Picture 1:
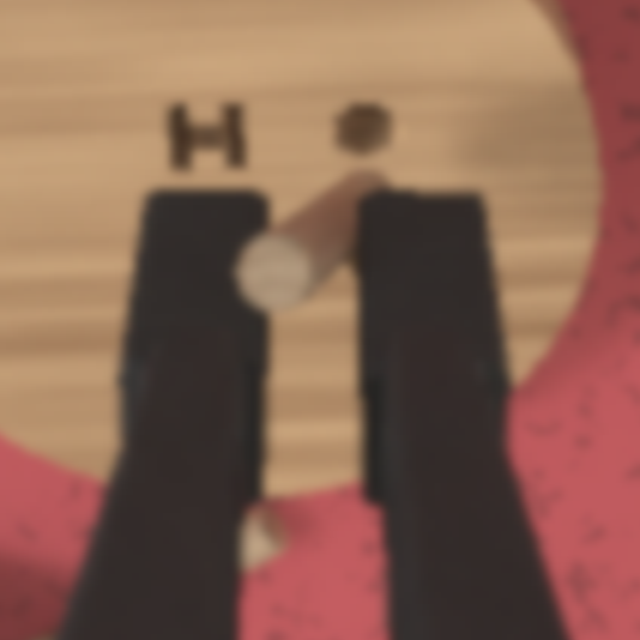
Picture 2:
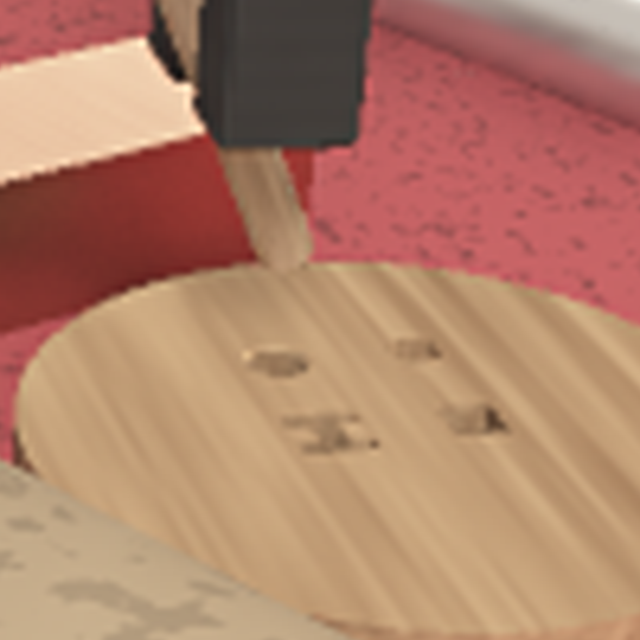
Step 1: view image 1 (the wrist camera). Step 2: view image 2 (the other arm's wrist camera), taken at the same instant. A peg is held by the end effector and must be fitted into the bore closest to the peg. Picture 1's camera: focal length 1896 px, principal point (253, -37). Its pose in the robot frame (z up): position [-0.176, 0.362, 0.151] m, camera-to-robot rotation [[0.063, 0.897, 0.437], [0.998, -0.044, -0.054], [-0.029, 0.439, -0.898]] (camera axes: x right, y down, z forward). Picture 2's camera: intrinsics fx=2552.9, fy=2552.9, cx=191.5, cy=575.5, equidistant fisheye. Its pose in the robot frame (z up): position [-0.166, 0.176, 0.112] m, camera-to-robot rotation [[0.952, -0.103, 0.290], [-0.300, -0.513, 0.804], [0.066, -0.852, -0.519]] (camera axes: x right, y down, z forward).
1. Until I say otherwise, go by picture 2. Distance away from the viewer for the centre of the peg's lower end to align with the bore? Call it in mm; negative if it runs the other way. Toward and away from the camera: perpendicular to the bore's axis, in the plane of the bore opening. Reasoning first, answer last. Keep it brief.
Picture 2: tip at (287, 254), bore at (276, 361)
Picture 1: tip at (366, 198), bore at (365, 130)
Let g be the gap along the axis, d the offset away from picture 2's camera, and s the offset to the right in picture 2
s ≈ 0.1 mm
In picture 2 it looks 9.2 mm out along the axis: 0.9 g + 0.44 d = 9.2
In picture 1 it looks -0.1 mm across the axis (right is positive): 0.93 d - 0.37 s = -0.1
Solving: g = 10.3 mm, d = -0.1 mm
=> 0.1

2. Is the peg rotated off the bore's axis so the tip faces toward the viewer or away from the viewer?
Away

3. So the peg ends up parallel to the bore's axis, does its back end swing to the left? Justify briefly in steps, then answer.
Tip at (287, 254)
20 mm back along its center line: (220, 78)
If it were straight, that would be at (307, 35)
The difference has a component of 81.4 px to the left
At about 12.28 px/mm, that's 81.4 / 12.28 = 6.6 mm
Its back end leans asin(6.6 / 20) = 19° that way, so its tip points to the right
=> No

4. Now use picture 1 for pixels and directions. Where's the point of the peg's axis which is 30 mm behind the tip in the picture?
(289, 263)

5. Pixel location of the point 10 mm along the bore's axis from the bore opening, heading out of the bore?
(367, 195)

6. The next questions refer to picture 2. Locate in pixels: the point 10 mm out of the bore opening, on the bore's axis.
(286, 257)

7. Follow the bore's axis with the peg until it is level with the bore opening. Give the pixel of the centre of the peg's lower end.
(277, 361)

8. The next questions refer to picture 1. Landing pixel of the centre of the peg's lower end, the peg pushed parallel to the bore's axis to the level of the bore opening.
(363, 131)

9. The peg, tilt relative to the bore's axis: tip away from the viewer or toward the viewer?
Away

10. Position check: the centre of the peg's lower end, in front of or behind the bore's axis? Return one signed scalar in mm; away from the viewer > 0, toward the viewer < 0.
0.1

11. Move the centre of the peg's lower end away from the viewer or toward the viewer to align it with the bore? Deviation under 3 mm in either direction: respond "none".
none
